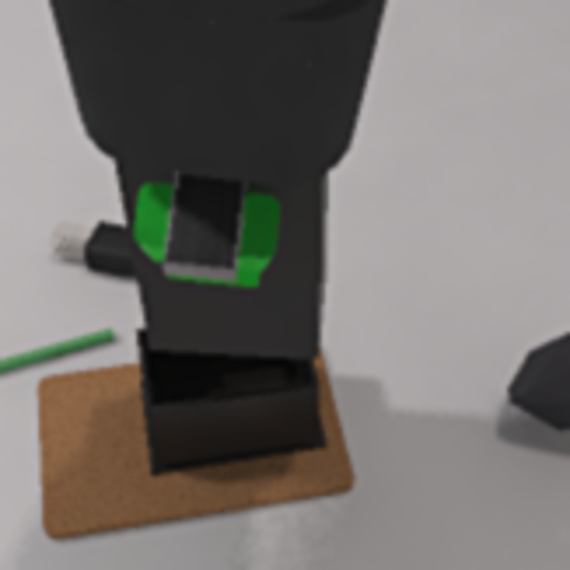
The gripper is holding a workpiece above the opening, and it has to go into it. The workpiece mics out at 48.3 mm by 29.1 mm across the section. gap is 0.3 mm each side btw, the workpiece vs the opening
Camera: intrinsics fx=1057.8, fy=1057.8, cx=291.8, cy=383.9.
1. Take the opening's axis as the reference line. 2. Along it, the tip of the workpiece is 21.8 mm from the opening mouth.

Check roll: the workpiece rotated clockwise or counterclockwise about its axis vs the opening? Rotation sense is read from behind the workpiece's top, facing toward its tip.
clockwise
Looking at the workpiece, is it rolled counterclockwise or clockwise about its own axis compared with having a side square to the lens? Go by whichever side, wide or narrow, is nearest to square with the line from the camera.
clockwise
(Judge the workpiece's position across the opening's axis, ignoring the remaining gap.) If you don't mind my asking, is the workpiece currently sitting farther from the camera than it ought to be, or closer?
closer
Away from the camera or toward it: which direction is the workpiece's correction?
Away from the camera.
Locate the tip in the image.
[239, 315]
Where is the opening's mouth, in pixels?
[225, 356]
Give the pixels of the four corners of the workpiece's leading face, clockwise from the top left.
[165, 274], [326, 283], [319, 360], [149, 349]
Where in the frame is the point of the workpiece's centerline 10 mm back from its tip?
[238, 292]
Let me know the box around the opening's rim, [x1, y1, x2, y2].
[142, 310, 313, 406]
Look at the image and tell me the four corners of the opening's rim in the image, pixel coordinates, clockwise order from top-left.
[142, 332], [295, 310], [313, 381], [151, 406]
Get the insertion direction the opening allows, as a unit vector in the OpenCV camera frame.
[0.02, 0.62, 0.78]
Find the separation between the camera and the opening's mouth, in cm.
32.7 cm
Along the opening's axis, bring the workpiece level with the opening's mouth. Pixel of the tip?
[243, 363]
